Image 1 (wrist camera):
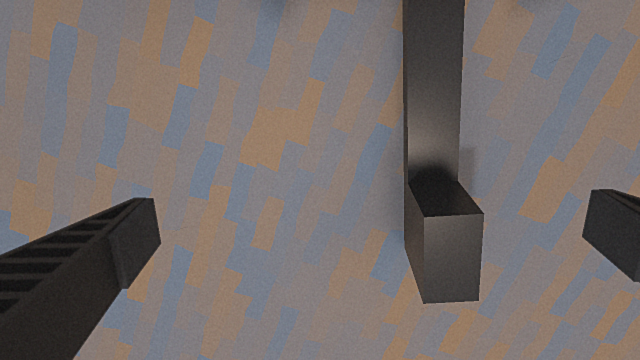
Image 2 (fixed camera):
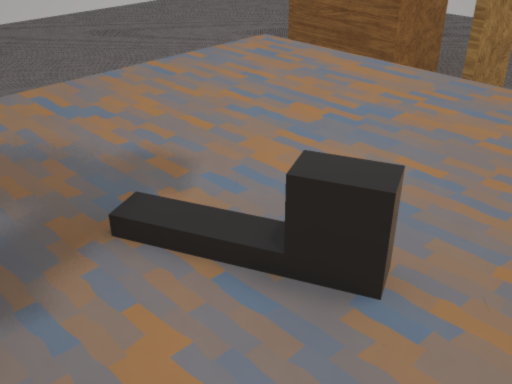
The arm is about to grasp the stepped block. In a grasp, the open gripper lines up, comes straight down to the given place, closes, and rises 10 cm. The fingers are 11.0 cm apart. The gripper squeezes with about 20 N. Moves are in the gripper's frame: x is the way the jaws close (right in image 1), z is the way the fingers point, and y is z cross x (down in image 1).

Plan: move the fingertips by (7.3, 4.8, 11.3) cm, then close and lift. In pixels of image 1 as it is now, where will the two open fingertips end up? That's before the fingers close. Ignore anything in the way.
(382, 206) and (588, 202)

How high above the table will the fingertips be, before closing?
5.3 cm

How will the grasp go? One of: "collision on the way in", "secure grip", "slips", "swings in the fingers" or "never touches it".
secure grip
